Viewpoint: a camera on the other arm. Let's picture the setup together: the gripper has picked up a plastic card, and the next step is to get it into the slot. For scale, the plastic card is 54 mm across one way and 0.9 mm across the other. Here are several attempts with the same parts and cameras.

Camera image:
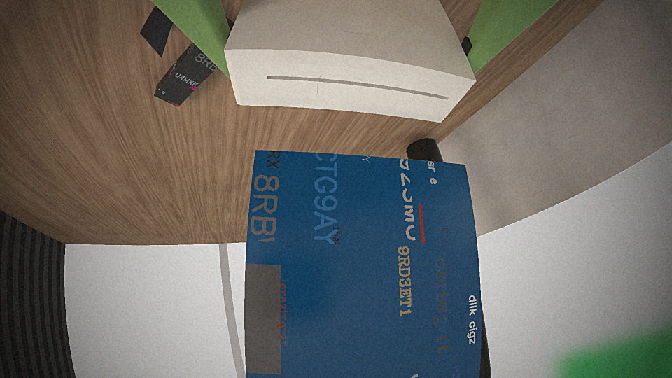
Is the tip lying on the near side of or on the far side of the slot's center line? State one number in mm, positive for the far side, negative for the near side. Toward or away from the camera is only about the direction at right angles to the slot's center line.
0

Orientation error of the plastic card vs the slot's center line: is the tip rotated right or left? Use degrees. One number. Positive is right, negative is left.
0

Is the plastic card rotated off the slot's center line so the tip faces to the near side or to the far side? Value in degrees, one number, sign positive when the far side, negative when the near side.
0

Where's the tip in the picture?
(370, 156)

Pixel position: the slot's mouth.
(364, 84)

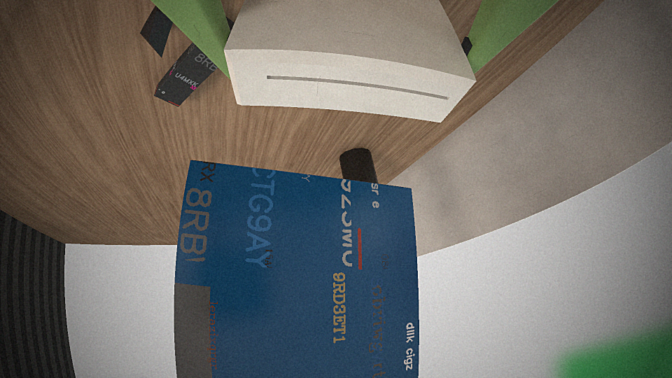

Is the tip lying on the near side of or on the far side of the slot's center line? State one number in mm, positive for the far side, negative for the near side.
-2

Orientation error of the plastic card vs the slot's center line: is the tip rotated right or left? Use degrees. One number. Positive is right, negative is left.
0

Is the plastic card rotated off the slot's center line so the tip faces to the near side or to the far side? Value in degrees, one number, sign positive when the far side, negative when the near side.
0

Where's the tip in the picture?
(311, 175)

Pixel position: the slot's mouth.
(364, 84)

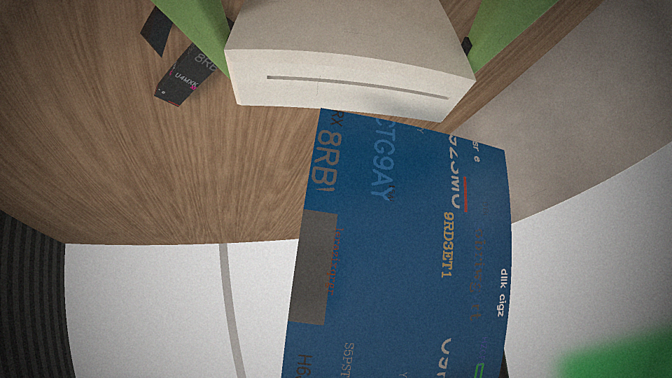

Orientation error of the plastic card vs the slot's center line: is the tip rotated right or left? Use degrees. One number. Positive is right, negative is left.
7

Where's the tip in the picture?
(424, 128)

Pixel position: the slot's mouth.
(364, 84)

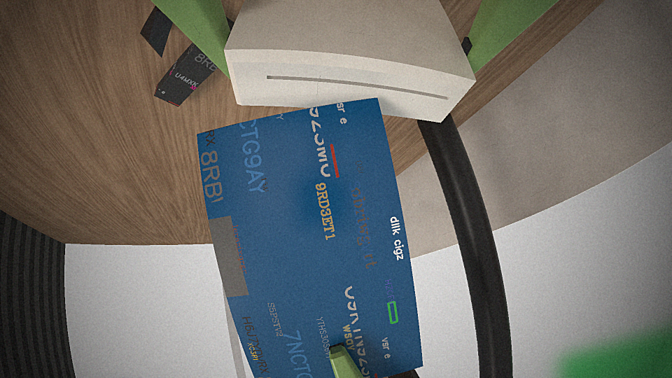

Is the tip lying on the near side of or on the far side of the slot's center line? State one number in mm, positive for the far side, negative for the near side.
5

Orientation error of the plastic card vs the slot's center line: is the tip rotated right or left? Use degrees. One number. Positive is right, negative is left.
-11

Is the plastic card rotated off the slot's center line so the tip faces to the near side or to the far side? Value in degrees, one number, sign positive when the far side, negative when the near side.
-17

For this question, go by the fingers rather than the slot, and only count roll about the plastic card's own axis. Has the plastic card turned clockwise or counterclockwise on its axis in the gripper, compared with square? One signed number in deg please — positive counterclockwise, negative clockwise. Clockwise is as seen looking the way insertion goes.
0

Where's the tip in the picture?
(284, 113)

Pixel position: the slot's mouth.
(364, 84)

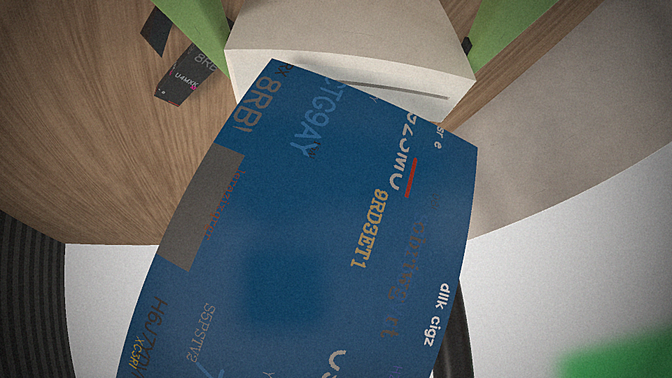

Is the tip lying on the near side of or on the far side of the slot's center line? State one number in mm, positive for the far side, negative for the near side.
-8

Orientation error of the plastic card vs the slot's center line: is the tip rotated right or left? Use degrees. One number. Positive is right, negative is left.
19

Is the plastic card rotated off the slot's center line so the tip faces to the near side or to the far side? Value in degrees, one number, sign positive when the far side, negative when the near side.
8

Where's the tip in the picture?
(379, 99)

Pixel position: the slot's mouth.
(364, 84)

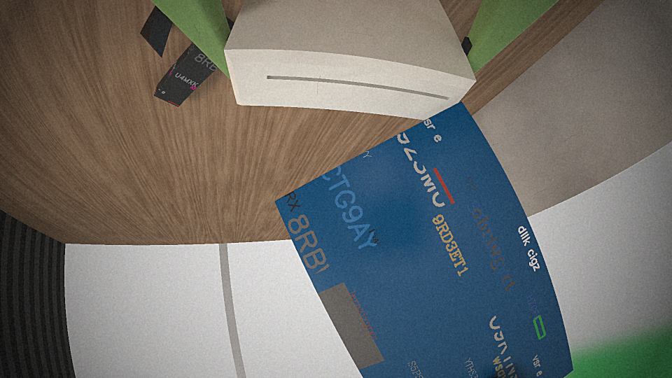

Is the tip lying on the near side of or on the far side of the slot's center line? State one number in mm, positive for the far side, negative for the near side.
0

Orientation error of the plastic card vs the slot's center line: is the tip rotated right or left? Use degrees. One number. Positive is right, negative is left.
-24

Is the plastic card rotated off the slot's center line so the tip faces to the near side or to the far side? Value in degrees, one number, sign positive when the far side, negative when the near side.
-10

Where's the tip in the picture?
(369, 149)

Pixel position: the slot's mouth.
(364, 84)

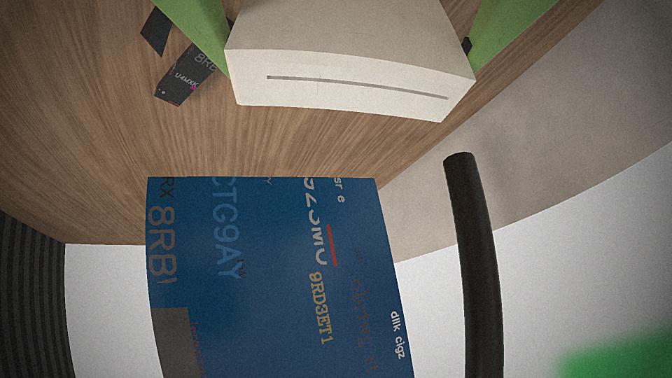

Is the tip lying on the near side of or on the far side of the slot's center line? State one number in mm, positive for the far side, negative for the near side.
-3

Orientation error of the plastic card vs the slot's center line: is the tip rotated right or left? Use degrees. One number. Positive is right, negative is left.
-10

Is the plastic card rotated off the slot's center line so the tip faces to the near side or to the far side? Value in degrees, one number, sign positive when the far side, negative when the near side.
0

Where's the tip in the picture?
(272, 177)

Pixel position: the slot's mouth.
(364, 84)

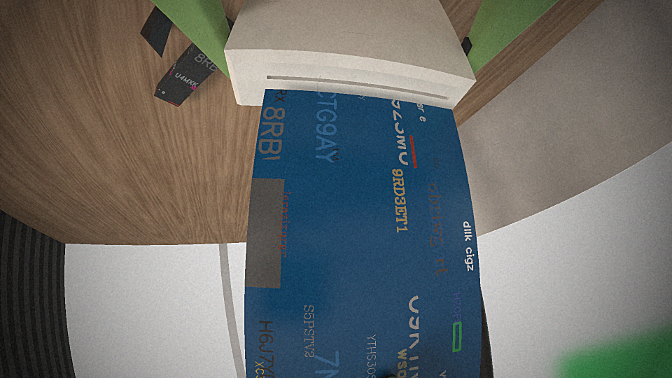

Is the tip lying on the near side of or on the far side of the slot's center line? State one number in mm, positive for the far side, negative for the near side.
0

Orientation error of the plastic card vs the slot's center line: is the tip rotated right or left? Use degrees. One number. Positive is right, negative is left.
0

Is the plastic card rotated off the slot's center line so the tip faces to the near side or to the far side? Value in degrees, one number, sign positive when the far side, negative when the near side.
0

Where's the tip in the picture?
(365, 96)

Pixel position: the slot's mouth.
(364, 84)
